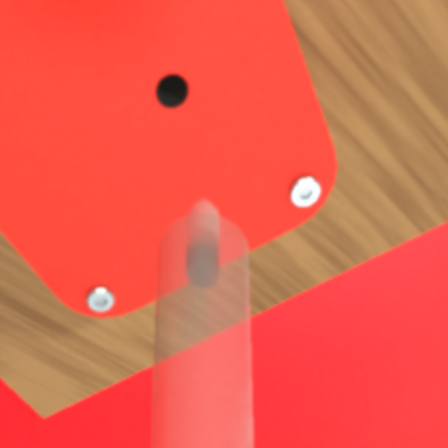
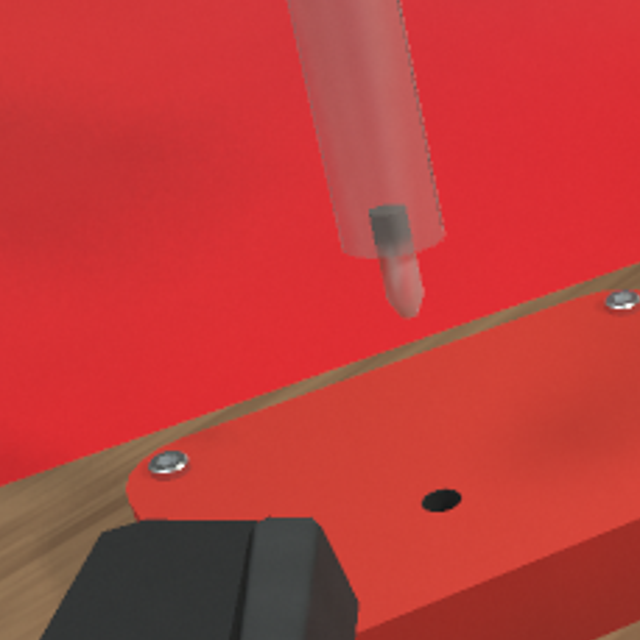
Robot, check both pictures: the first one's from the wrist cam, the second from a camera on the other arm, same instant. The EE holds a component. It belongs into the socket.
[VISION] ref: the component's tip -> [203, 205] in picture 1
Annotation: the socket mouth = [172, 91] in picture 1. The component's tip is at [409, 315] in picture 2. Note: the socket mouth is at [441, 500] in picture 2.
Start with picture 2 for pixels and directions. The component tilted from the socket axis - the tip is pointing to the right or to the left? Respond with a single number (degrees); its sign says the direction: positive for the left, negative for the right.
2
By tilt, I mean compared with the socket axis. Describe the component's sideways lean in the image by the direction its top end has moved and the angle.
Right, 2°
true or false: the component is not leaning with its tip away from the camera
true
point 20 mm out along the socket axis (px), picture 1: [200, 206]
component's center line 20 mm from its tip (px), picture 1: [202, 344]
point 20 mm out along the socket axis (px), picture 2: [399, 330]
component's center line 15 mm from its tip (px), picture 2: [376, 159]
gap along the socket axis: 21.6 mm
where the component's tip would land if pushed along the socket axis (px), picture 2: [453, 499]
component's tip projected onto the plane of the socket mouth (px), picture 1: [172, 80]
